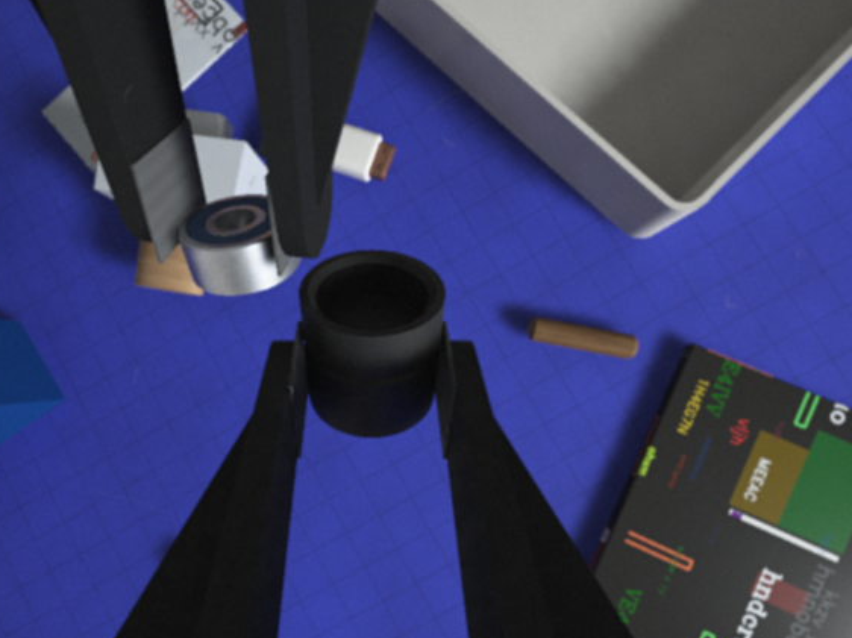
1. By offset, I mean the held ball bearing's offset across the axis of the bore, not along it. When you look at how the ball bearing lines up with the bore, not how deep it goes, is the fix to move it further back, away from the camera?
No
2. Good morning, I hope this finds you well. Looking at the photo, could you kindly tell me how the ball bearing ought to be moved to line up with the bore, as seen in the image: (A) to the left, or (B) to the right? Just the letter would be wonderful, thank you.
B
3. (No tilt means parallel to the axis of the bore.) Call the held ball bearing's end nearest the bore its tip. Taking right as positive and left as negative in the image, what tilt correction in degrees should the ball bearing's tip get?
-5°
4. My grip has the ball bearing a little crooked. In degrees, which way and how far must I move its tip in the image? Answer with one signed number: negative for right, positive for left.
5°
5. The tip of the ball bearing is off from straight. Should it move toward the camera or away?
away
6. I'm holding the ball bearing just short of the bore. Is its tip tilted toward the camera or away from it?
Toward the camera.
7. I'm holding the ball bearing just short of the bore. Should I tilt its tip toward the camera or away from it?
Away from the camera.
